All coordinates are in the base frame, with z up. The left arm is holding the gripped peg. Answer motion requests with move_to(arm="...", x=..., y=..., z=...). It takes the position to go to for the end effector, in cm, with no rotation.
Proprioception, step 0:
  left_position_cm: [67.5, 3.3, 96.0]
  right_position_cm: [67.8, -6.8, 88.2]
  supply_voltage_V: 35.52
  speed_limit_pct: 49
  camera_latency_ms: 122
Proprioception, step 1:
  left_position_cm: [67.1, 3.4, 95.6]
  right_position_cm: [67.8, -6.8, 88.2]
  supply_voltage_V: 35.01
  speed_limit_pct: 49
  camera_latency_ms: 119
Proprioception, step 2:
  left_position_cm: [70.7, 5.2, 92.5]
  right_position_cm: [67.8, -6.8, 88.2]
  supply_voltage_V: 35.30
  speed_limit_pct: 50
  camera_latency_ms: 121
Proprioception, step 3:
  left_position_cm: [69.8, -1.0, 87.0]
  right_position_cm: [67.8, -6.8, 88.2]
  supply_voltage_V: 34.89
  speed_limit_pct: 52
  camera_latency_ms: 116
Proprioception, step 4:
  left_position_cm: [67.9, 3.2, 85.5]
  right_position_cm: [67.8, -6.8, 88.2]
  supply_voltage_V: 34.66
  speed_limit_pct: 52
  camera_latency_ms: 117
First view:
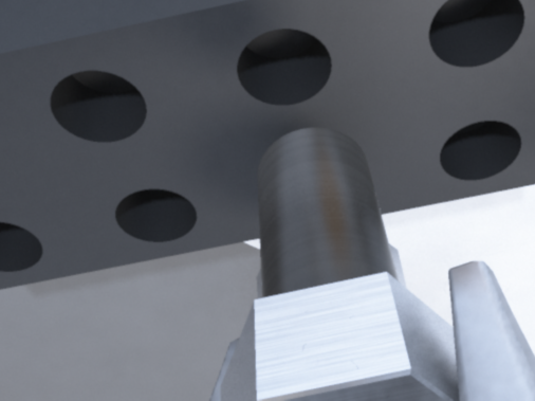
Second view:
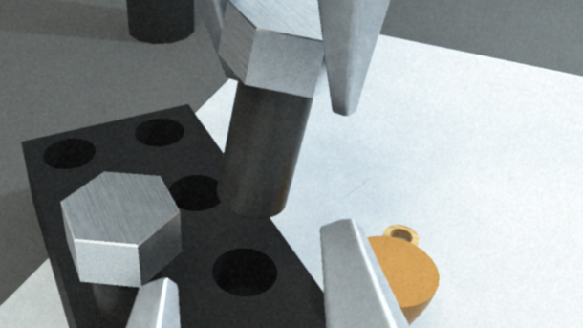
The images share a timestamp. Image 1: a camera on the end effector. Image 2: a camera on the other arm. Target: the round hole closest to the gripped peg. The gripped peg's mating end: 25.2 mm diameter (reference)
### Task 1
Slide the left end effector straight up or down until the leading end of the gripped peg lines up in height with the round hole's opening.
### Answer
move_to(arm="left", x=67.9, y=3.2, z=81.5)
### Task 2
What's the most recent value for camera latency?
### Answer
117 ms
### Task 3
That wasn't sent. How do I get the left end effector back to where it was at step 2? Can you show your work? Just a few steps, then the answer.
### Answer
Now at [67.9, 3.2, 85.5]
Move by [2.8, 2.0, 7.0]
x: 67.9 + 2.8 = 70.7
y: 3.2 + 2.0 = 5.2
z: 85.5 + 7.0 = 92.5
Answer: move_to(arm="left", x=70.7, y=5.2, z=92.5)
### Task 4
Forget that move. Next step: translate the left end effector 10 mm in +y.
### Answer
move_to(arm="left", x=67.9, y=4.2, z=85.5)
